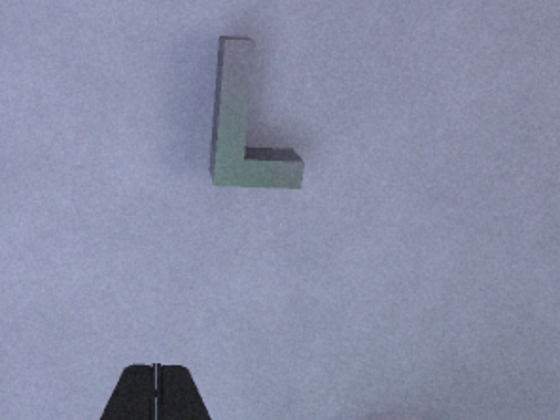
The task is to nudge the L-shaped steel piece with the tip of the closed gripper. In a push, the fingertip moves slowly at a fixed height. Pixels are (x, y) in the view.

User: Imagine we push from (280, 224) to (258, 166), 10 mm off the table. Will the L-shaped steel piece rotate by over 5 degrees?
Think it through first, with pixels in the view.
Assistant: In the view, it goes mostly up.
The center of mass is at (241, 128).
The push's line passes through the center of mass.
Pushing up, through the center of mass, slides it with almost no turn.
Answer: No
